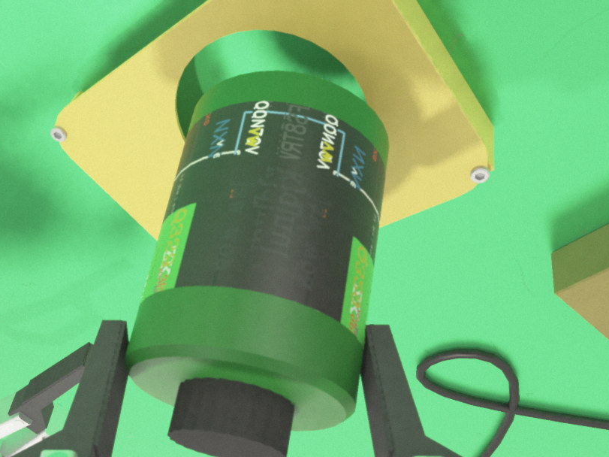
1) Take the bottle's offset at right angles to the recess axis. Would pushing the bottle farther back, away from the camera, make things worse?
No
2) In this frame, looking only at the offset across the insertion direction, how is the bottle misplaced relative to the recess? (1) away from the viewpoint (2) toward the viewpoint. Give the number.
2
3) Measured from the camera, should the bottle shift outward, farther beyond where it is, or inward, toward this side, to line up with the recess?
Outward
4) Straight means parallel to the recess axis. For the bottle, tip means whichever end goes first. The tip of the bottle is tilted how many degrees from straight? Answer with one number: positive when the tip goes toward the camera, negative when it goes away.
+15°
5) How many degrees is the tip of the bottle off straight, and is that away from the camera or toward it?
15°, toward the camera
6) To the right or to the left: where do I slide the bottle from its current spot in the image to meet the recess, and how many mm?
To the left, 7 mm
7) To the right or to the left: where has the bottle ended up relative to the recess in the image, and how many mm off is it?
To the right, 7 mm
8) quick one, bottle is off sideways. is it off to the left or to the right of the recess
to the right
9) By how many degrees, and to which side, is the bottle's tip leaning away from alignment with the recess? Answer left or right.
5 degrees, left
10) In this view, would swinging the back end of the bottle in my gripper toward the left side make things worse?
No
